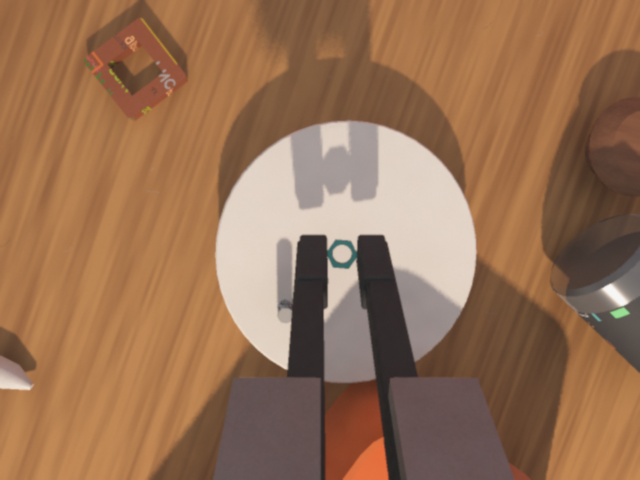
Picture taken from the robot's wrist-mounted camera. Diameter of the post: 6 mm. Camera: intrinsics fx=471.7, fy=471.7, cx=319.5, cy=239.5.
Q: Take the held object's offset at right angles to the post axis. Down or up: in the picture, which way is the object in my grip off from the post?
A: up

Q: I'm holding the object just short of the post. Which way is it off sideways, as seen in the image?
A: Right.

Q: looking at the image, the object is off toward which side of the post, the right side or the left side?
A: the right side

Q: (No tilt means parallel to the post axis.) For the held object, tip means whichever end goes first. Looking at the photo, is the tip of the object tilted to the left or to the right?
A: To the right.

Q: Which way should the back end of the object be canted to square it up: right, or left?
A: It should be canted right.

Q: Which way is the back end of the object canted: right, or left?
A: It's canted left.
